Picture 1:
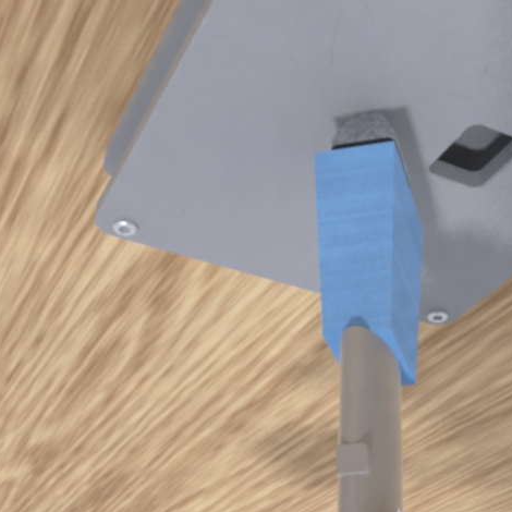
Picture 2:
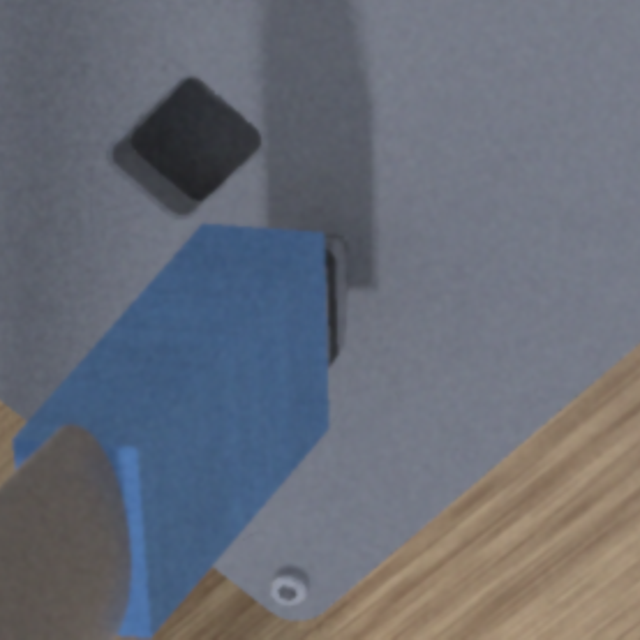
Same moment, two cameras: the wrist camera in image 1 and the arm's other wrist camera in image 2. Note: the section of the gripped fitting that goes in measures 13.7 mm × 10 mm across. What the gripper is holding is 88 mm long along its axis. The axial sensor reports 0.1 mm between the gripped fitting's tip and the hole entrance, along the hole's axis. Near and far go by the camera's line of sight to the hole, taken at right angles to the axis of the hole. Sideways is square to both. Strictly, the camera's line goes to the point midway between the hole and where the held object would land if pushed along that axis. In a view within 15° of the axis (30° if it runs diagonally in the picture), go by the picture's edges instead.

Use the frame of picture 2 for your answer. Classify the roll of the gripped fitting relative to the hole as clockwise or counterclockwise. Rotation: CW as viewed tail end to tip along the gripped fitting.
Counterclockwise
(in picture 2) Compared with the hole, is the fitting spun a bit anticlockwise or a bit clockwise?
anticlockwise
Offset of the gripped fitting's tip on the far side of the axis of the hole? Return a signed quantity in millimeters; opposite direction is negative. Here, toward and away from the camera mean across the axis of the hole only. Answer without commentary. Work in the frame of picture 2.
-1
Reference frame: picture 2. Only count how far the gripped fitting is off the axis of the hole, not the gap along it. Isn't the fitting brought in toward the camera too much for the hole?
Yes
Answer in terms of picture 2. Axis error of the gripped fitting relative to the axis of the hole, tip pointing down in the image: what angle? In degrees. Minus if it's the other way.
0
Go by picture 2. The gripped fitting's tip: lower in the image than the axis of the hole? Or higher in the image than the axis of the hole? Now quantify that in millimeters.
Lower, 20 mm
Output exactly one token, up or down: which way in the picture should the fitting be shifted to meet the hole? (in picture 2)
up
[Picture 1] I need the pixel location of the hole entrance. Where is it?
(475, 159)
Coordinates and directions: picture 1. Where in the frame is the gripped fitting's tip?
(371, 125)
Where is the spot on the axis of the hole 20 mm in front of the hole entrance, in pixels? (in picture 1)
(482, 259)
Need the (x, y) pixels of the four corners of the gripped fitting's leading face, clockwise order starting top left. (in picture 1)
(350, 113), (382, 108), (391, 137), (361, 141)
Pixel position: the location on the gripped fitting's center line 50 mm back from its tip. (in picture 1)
(371, 410)
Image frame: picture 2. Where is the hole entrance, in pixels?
(184, 148)
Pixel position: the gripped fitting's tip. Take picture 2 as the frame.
(325, 262)
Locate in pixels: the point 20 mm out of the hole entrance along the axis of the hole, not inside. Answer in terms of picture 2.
(64, 237)
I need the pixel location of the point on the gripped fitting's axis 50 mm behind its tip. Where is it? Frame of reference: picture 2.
(14, 620)
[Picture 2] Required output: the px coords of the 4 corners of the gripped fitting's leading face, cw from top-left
(301, 232), (347, 235), (348, 291), (303, 287)
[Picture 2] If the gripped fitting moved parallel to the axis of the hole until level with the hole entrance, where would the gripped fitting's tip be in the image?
(325, 261)
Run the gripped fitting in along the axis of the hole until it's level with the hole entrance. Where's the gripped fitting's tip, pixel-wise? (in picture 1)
(371, 124)
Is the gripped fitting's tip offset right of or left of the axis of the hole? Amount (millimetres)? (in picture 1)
Left, 17 mm
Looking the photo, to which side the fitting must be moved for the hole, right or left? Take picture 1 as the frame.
Right
